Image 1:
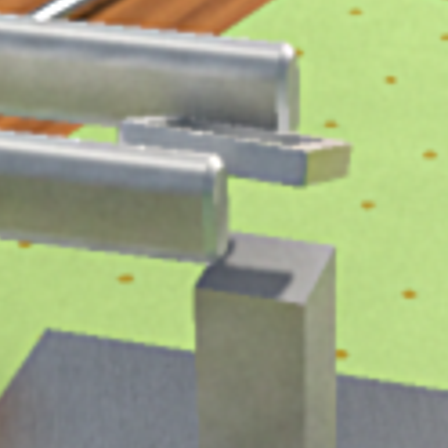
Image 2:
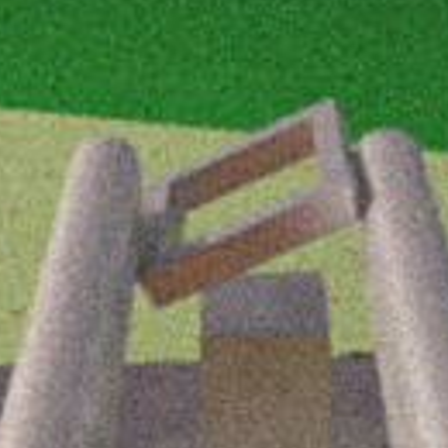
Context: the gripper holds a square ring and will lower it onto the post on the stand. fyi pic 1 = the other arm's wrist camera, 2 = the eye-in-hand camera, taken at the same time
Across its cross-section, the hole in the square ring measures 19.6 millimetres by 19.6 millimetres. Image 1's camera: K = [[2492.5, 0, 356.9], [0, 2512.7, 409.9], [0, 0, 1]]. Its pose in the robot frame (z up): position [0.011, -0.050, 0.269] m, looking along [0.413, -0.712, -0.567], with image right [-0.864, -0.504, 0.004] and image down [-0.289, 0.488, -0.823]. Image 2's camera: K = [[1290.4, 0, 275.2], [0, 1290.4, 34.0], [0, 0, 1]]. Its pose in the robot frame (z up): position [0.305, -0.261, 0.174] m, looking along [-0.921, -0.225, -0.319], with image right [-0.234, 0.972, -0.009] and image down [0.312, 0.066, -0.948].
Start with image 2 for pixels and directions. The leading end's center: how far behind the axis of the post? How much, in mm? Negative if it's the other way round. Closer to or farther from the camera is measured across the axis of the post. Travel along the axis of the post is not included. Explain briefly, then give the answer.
Image 2: leading end at [257, 215], post at [264, 303]
Image 1: leading end at [234, 167], post at [265, 266]
Let g be the gap along the axis, d the offset away from image 2's camera, and s the offset to the right in image 2
s ≈ -0.7 mm
In image 2 it looks 10.1 mm out along the axis: 0.86 g + 0.51 d = 10.1
In image 1 it looks -3.9 mm across the axis (right is positive): 0.95 d - 0.31 s = -3.9
Solving: g = 14.3 mm, d = -4.3 mm
Answer: -4.3
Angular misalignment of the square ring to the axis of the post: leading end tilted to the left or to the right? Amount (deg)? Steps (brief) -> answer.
Leading end at [257, 215]
10 mm back along its center line: [219, 144]
If it were straight, that would be at [256, 136]
The difference has a component of 37.1 px to the left
At about 8.68 px/mm, that's 37.1 / 8.68 = 4.3 mm
Its back end leans asin(4.3 / 10) = 25° that way, so its leading end points to the right
Answer: right, 25°
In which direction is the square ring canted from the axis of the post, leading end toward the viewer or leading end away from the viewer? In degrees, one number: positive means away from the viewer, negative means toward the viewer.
-1
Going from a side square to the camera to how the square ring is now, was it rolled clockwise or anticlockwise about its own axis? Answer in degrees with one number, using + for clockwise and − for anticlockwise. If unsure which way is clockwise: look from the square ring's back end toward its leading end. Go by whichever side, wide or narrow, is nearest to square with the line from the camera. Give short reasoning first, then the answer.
Across its leading end, its midline runs from [159, 259] to [357, 170]
Square to the camera, that would run from [159, 269] to [353, 162]
So it's rolled about 11° clockwise
Answer: 11
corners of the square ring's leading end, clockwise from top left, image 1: [112, 157], [172, 148], [349, 177], [302, 188]
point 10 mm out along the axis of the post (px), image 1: [263, 202]
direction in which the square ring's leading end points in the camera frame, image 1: [-0.14, 0.97, 0.18]
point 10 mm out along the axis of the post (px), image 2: [263, 230]
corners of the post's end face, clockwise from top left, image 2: [202, 273], [323, 270], [331, 335], [199, 338]
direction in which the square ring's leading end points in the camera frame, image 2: [0.44, 0.86, 0.28]
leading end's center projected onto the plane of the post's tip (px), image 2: [258, 321]
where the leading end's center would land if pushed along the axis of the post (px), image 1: [237, 259]
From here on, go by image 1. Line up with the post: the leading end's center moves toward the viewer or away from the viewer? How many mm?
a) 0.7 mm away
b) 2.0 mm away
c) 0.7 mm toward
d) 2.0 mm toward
d
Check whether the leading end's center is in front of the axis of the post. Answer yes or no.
no
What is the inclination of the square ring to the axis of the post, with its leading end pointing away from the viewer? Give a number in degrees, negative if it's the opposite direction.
-24
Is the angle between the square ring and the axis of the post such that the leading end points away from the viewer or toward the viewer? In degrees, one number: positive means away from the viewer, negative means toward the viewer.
-24
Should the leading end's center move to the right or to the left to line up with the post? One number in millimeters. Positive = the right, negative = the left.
3.8
